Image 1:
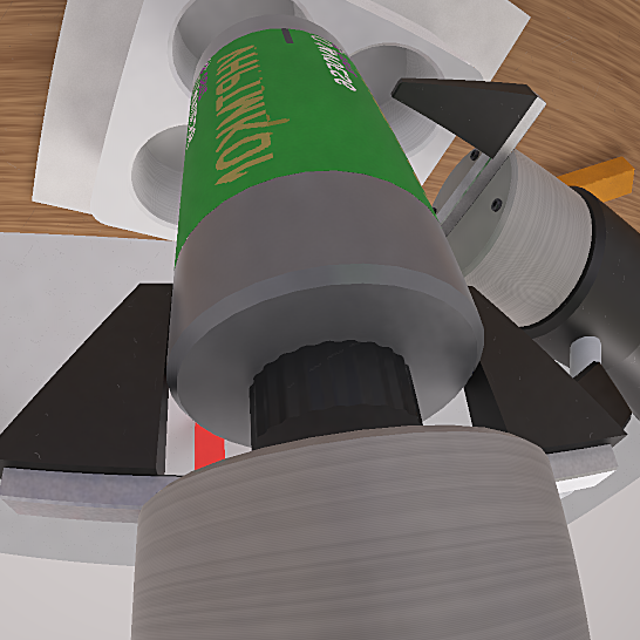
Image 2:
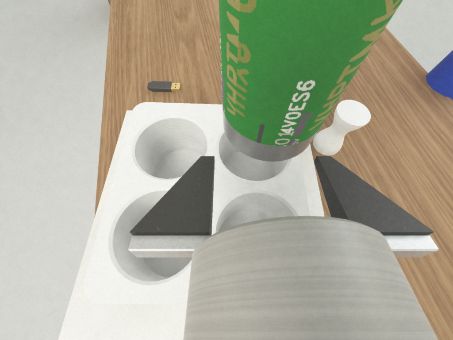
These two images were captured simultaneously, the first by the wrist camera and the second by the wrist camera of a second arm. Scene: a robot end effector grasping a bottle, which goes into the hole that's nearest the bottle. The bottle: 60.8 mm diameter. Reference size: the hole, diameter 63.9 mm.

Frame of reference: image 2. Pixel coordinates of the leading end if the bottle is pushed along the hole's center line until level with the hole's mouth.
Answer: [257, 155]
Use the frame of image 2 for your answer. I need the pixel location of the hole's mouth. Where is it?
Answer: [254, 147]
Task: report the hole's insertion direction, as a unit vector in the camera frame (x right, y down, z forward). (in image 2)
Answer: [-0.03, 0.43, 0.90]
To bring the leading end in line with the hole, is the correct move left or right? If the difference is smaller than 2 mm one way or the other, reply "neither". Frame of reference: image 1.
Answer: left
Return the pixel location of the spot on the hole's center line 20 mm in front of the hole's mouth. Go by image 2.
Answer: [258, 133]
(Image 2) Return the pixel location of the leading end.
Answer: [267, 124]
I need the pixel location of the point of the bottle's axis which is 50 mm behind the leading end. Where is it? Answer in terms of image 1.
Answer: [289, 158]
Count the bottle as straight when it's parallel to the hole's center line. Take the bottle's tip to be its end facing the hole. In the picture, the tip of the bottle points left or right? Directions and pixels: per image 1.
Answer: right
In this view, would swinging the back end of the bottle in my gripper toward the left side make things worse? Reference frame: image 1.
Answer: Yes
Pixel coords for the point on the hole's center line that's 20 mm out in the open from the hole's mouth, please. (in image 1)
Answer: [247, 66]
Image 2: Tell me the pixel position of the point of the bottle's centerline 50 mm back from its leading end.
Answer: [286, 52]
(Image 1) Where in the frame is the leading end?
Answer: [274, 89]
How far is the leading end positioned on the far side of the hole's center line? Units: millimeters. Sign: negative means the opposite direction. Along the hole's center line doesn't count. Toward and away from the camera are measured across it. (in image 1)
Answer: 3.1
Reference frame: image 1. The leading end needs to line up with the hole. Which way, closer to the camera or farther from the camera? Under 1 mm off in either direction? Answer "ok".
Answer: closer
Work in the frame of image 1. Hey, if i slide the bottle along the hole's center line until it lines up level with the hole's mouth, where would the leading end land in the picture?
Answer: [263, 54]
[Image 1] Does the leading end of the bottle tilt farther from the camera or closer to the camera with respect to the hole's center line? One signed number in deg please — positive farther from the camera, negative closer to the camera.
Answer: -1
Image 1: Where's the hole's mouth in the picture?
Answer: [244, 52]
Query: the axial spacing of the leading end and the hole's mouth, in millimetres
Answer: 42.4 mm
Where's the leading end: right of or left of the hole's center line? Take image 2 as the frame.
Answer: right
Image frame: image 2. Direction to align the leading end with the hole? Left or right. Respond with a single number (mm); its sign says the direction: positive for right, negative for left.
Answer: -4.5
